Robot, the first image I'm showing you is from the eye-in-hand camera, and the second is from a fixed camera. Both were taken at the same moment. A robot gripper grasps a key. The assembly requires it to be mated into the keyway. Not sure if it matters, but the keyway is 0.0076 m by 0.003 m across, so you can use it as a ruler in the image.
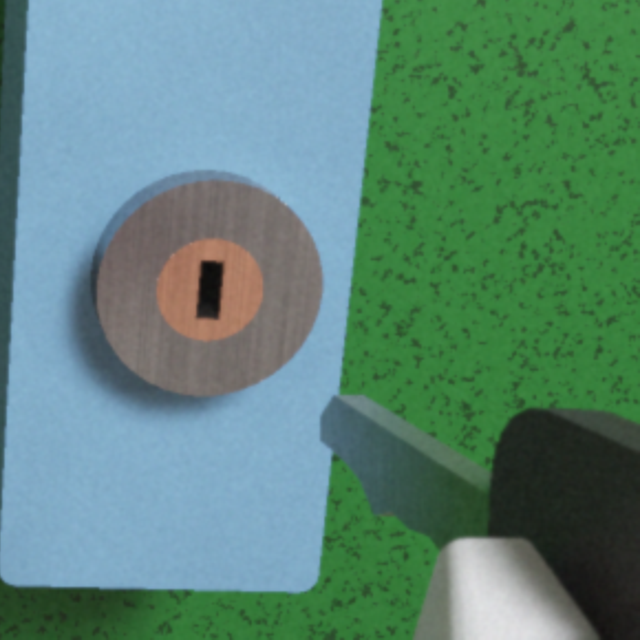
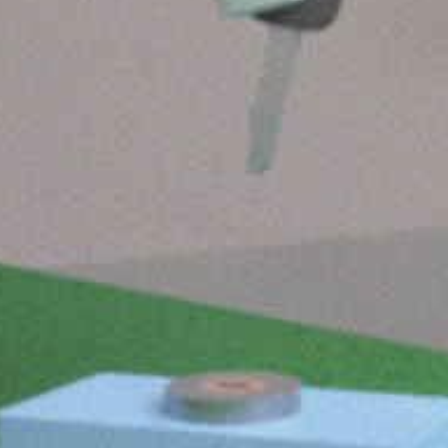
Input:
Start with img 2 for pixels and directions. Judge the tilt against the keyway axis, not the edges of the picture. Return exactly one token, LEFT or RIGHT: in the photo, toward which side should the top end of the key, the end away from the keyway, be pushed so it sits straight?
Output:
LEFT
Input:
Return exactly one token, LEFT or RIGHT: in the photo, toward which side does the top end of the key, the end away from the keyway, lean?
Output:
RIGHT
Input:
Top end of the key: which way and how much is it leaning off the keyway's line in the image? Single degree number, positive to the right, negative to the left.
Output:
11°
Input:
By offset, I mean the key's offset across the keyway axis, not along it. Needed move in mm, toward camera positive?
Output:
-1.3 mm
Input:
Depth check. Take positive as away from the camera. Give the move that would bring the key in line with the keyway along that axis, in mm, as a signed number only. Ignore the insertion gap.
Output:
+1.3
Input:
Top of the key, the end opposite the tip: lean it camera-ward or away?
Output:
Away
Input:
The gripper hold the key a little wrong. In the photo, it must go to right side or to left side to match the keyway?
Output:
Left side
